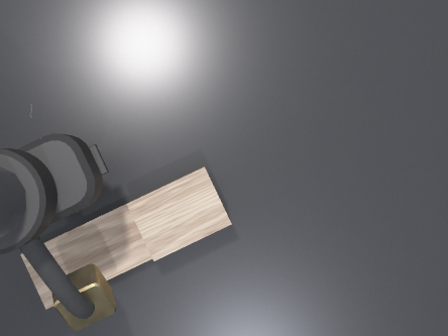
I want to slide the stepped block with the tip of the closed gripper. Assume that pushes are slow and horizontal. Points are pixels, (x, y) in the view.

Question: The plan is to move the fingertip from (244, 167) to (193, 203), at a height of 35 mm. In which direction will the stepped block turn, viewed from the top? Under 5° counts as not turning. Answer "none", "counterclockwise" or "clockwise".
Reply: none
